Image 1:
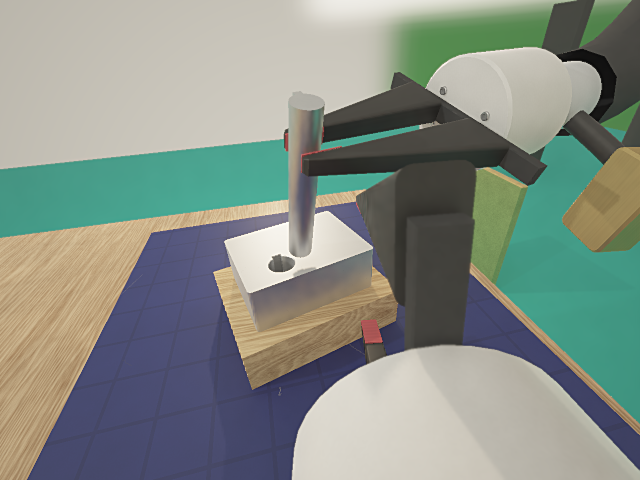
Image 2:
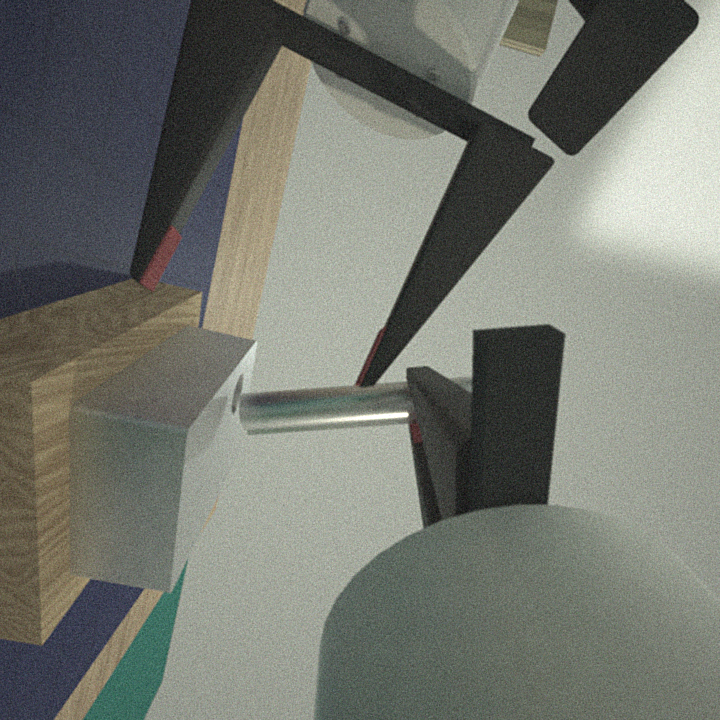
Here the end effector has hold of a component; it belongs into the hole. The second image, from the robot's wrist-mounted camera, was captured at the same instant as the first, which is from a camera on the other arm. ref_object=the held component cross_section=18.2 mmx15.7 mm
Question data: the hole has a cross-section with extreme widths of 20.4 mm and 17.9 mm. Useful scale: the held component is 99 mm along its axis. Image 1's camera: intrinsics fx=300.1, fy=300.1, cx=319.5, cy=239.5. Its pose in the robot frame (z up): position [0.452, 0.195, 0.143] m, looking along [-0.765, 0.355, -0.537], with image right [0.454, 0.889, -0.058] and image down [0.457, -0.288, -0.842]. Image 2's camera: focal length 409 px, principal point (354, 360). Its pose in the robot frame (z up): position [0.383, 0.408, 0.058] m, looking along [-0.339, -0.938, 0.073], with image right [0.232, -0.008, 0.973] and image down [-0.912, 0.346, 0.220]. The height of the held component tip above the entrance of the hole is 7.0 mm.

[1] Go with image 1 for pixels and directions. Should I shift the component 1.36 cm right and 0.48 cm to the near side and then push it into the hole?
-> No. That move goes the wrong way. Tilt the component's rear end 5° left and 17° to the far side, pivoting on its tip. Shift the component 1.36 cm left and 0.48 cm to the near side. Then guide it straight in.
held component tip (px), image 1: (300, 248)
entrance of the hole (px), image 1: (281, 263)
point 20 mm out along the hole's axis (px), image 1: (277, 238)
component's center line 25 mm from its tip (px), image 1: (301, 222)
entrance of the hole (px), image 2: (237, 393)
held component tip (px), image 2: (244, 411)
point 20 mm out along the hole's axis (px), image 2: (281, 402)
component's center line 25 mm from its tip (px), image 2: (303, 407)
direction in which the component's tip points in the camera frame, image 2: [-1.00, 0.08, 0.03]
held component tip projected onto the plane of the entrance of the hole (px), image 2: (228, 408)
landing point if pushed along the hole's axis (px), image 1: (301, 256)
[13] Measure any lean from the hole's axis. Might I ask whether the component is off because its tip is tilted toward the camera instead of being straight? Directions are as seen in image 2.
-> No
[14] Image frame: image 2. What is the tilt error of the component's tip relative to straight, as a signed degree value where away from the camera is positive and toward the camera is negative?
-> +9°
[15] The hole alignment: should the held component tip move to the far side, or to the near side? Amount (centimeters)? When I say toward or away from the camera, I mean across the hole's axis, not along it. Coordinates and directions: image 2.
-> 1.24 cm to the far side
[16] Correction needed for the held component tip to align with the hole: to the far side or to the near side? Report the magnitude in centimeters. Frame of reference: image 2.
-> 1.24 cm to the far side
